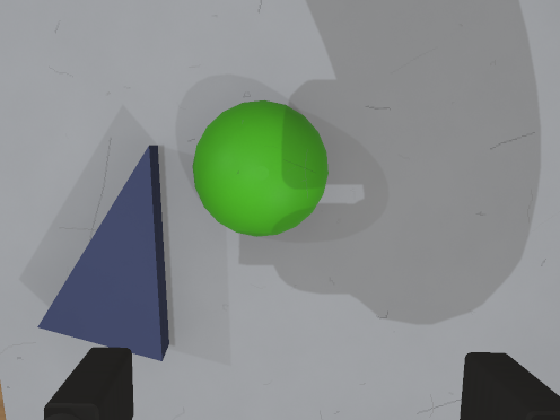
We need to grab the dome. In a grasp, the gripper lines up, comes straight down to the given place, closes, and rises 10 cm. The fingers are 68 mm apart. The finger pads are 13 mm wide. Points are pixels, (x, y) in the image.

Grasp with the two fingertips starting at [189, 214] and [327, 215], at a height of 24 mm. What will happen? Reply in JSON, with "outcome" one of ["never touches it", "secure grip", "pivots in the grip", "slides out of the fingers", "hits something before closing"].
{"outcome": "slides out of the fingers"}
